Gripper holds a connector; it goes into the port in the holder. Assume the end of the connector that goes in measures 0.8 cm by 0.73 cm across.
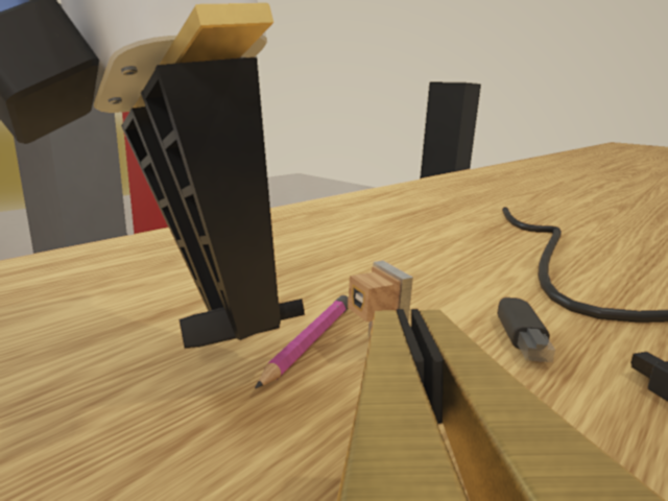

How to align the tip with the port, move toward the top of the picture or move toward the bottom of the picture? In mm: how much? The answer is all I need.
1 mm down

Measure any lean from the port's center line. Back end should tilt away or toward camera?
toward

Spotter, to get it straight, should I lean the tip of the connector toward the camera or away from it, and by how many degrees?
Away from the camera, 9.2°

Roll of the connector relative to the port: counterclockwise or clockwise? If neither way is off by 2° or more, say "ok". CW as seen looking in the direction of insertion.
counterclockwise

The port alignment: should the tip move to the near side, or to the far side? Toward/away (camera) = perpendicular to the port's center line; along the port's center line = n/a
near side

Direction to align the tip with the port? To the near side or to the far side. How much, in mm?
4 mm to the near side

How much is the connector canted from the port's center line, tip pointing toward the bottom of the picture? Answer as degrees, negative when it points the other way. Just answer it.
-2.2

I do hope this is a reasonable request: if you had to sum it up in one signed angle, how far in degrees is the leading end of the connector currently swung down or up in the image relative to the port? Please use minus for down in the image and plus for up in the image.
+2.2°
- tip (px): (302, 307)
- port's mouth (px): (357, 298)
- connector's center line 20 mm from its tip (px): (255, 317)
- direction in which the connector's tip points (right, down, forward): [0.93, -0.18, 0.31]
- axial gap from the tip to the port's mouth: 25 mm
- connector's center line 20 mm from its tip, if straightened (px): (256, 315)
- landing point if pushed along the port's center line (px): (353, 297)
